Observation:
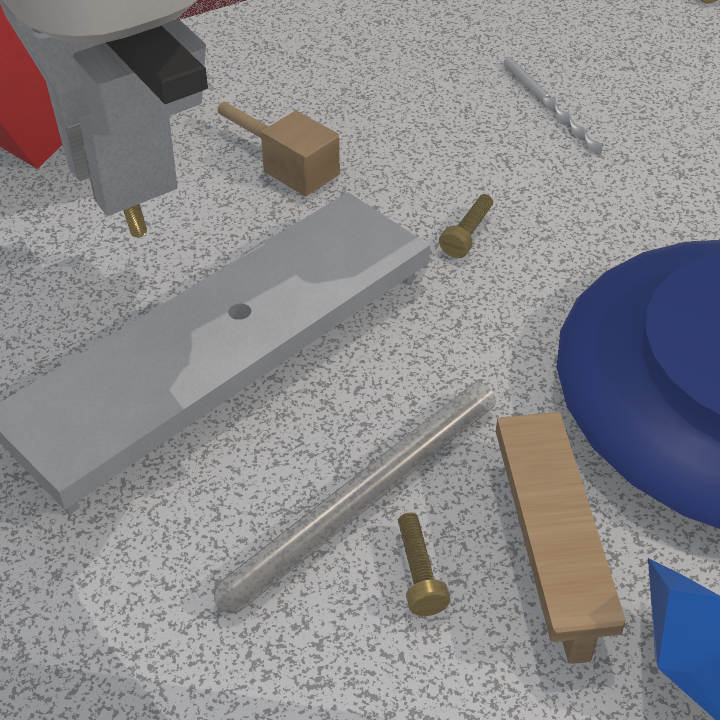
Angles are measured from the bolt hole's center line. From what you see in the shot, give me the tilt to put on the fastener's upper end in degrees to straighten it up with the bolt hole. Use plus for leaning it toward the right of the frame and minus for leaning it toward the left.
4°

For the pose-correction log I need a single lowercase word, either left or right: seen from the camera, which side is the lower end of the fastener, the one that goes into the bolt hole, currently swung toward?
right

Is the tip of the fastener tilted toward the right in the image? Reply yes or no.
yes

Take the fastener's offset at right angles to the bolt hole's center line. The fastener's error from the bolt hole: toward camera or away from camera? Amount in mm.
Away from camera, 37 mm.

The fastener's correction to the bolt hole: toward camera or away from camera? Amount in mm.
Toward camera, 37 mm.

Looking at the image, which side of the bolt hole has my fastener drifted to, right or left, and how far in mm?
Left, 24 mm

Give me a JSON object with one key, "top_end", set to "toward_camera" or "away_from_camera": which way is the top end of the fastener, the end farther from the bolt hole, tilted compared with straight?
{"top_end": "toward_camera"}

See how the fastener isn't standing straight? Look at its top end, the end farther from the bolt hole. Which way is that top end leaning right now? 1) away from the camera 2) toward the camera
2
